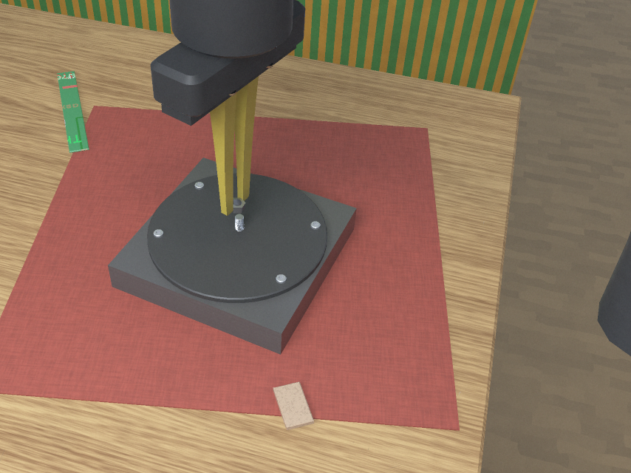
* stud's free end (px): (239, 216)
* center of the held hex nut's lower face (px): (236, 208)
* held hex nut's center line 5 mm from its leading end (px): (237, 202)
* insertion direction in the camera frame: [-0.03, 0.72, 0.70]
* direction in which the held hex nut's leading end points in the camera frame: [-0.14, 0.71, 0.69]
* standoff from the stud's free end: 0.6 cm
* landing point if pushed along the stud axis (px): (236, 215)
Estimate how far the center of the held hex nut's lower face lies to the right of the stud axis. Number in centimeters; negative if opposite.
-0.2
